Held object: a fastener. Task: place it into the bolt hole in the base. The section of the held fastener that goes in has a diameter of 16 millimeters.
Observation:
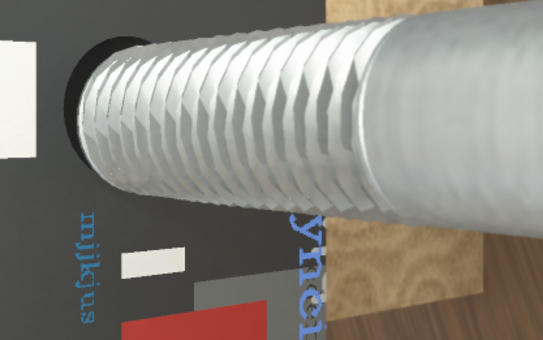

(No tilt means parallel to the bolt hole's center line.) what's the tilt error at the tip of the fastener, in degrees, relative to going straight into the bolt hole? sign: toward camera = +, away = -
-2°
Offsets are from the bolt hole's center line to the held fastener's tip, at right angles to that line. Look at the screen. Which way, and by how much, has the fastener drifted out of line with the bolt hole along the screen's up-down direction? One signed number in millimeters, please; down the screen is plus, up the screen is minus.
+1.2 mm
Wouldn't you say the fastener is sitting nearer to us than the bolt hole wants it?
Yes
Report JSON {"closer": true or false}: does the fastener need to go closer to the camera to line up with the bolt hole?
{"closer": false}
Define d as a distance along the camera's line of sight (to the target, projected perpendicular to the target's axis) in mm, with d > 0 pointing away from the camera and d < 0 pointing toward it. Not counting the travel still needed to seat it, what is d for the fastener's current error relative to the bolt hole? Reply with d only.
-1.9
